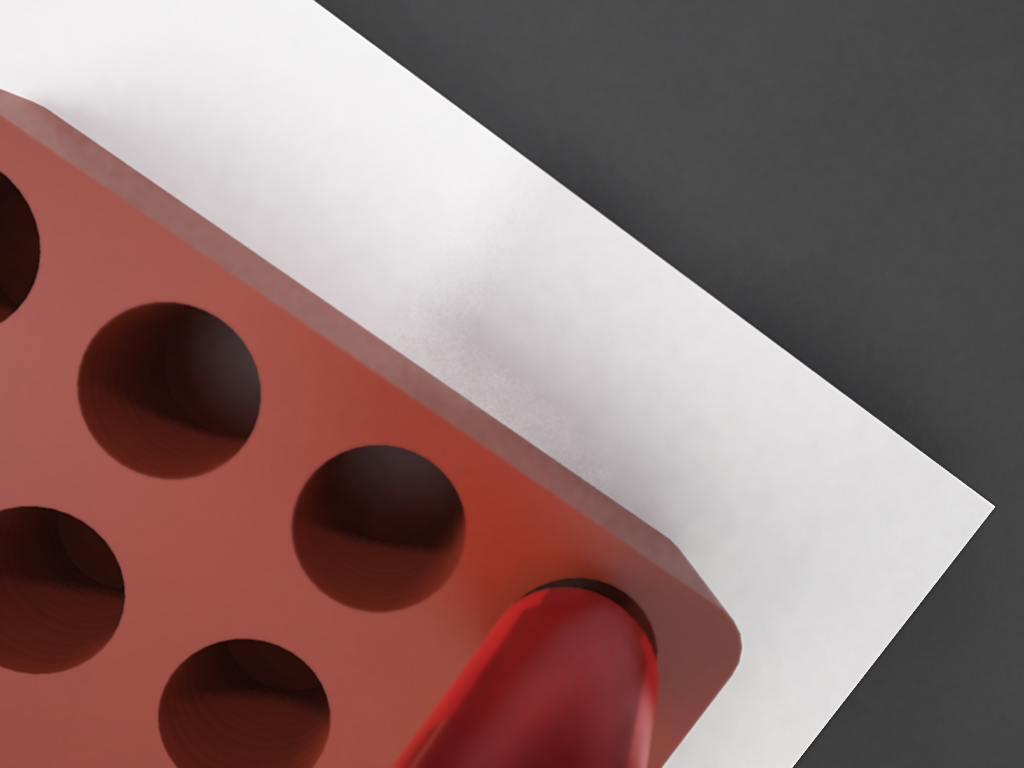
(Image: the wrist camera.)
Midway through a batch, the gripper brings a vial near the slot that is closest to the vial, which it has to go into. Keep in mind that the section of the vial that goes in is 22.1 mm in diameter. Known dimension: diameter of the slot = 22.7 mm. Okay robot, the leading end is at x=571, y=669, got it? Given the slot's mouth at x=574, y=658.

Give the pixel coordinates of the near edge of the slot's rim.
x=554, y=580

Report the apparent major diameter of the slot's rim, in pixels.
167 px

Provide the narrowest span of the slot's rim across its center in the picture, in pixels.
157 px

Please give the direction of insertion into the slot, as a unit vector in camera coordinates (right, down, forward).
[-0.05, -0.13, 0.99]

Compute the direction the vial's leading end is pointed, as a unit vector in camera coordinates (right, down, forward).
[0.24, -0.07, 0.97]

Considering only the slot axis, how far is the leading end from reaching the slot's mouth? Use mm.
5.8 mm

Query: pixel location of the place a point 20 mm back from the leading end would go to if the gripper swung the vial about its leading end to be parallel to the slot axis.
x=595, y=763

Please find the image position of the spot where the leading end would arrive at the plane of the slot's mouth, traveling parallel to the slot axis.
x=566, y=648

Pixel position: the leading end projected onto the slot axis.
x=580, y=679

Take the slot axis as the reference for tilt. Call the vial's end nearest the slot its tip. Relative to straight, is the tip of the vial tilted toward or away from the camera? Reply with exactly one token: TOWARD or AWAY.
AWAY

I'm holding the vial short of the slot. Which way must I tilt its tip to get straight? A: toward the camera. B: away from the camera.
A

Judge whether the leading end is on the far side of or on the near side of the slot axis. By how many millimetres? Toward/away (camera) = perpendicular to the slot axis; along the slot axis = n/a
Near side, 1.6 mm

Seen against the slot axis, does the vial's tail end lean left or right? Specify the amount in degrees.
Left, 16 degrees
